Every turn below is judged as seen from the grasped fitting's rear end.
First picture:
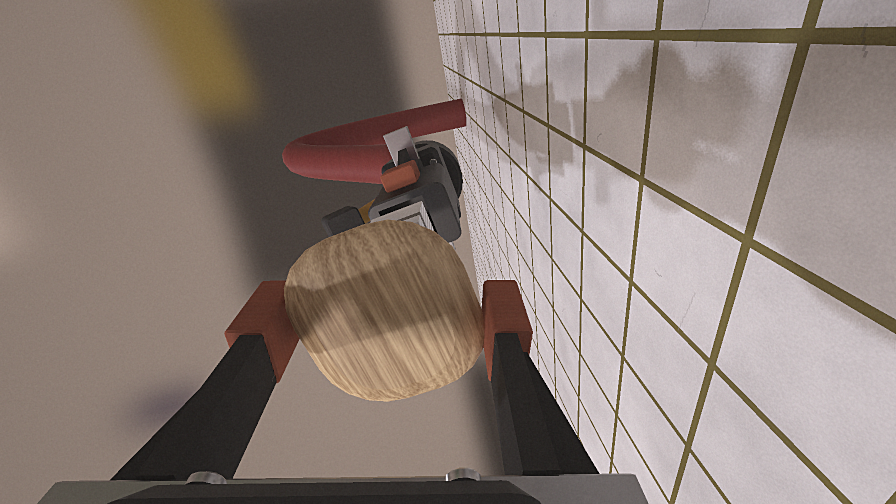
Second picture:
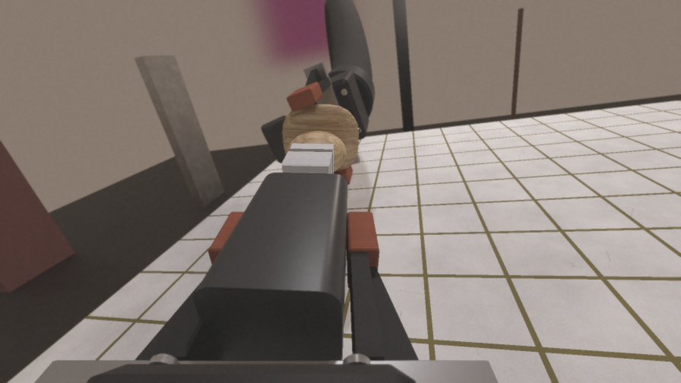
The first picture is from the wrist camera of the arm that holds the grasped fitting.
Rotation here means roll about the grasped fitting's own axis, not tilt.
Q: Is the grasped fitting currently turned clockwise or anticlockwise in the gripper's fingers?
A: Anticlockwise

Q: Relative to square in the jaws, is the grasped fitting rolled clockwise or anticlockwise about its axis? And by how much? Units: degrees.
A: Anticlockwise, 21°
